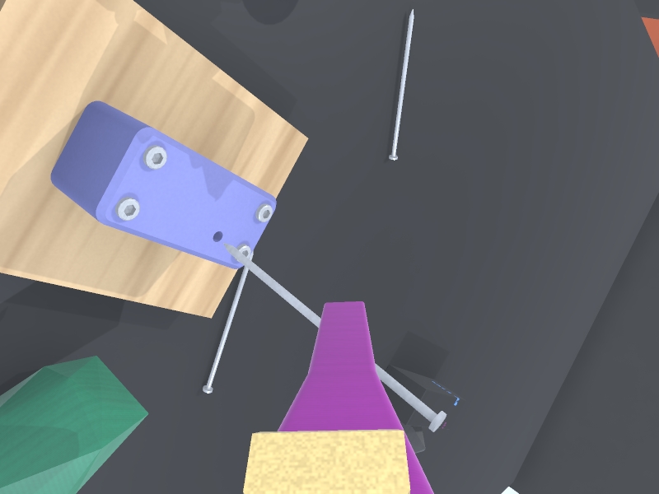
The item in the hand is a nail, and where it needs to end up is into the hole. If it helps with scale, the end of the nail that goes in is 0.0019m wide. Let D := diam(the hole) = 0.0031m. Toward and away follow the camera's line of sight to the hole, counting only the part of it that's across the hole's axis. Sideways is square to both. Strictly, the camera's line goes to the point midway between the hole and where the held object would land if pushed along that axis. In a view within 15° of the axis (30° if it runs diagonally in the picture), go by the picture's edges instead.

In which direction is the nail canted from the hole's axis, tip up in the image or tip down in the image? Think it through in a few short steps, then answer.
Tip at x=223, y=243
50 mm back along its center line: x=378, y=371
If it were straight, that would be at x=381, y=347
The difference has a component of 23.0 px down in the image
At about 5.13 px/mm, that's 23.0 / 5.13 = 4.5 mm
Its tail end leans asin(4.5 / 50) = 5° that way, so its tip points up in the image
So: Up
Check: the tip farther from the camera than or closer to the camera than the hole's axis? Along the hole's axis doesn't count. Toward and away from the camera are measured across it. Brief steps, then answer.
Tip at x=223, y=243, hole at x=217, y=236
Gap along the axis ≈ 8.9 mm
Pushed straight in, it lands at x=202, y=229
Its miss has a component of 16.8 px closer to the camera
Scale that way ≈ 2.81 px/mm
Offset = 16.8 / 2.81 = 6.0 mm
So: Closer
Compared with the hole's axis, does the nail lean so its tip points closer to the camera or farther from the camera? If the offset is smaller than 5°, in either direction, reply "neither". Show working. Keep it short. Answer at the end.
If it were straight, the nail would be seen about 46° from end-on
It's seen about 53° from end-on
Its tail end leans 53 - 46 = 7° farther from the camera, so its tip points closer to the camera
So: Closer
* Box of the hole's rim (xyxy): [213, 231, 222, 242]
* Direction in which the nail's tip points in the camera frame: [-0.71, -0.52, 0.48]
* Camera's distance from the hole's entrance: 14.3 cm
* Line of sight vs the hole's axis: 45°
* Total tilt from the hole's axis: 9°
